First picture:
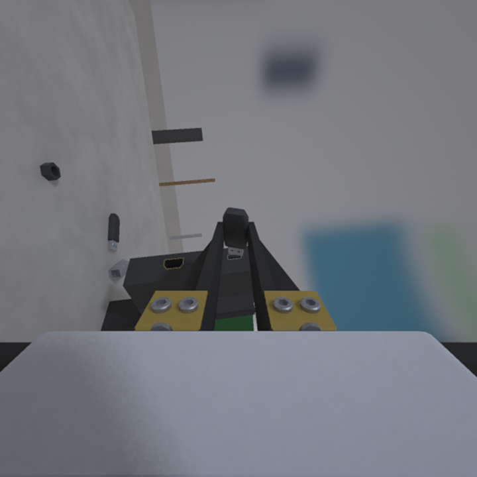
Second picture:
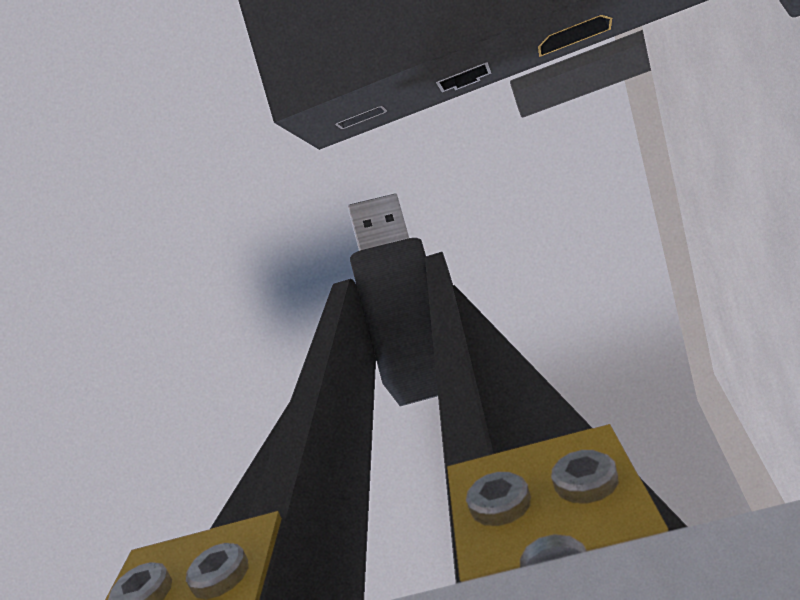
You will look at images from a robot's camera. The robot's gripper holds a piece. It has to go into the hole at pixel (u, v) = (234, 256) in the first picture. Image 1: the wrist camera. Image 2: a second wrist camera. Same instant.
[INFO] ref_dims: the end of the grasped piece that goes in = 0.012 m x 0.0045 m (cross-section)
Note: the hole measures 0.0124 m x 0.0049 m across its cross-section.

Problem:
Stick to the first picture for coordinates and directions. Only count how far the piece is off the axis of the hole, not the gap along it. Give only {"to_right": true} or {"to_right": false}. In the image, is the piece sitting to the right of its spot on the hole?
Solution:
{"to_right": true}
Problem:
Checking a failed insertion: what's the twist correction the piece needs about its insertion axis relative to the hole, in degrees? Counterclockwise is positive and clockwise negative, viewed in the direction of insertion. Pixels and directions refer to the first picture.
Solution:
19°
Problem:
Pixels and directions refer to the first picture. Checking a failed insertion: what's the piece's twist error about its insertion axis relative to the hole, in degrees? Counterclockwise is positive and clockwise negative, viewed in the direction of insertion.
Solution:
-19°
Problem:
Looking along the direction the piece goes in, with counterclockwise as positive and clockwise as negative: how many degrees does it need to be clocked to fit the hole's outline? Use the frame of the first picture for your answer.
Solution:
19°
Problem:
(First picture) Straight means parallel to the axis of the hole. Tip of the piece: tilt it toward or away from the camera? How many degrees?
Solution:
Toward, 7°
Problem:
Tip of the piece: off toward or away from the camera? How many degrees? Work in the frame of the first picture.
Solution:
Away, 7°
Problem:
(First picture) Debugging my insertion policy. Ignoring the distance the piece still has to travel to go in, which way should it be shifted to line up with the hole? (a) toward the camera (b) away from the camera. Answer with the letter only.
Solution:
b
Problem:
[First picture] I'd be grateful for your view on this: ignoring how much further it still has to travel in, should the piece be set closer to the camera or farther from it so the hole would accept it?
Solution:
farther
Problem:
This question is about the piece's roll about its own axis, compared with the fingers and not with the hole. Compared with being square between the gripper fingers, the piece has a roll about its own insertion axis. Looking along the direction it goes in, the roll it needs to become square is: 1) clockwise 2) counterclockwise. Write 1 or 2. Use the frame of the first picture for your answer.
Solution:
2
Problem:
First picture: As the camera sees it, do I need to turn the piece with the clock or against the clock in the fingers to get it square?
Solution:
against
